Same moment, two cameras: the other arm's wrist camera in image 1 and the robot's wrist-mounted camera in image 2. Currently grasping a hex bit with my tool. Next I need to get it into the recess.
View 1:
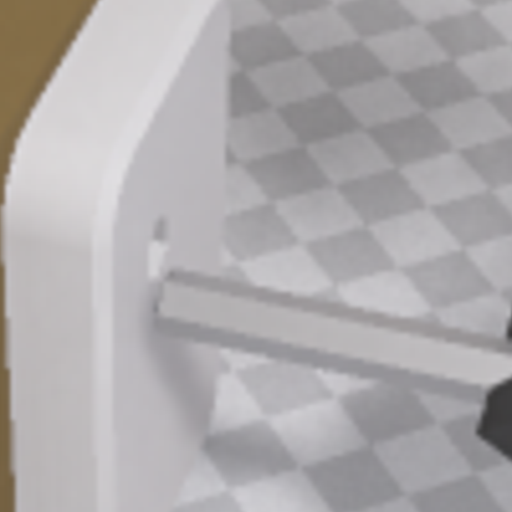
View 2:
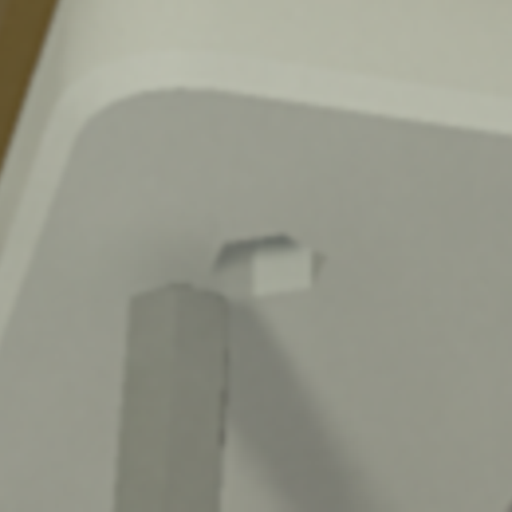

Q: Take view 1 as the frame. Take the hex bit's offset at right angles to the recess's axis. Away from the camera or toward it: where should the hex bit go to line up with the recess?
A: Away from it
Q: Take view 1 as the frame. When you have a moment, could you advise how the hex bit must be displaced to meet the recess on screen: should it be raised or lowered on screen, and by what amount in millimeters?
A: Raised, 4.3 mm
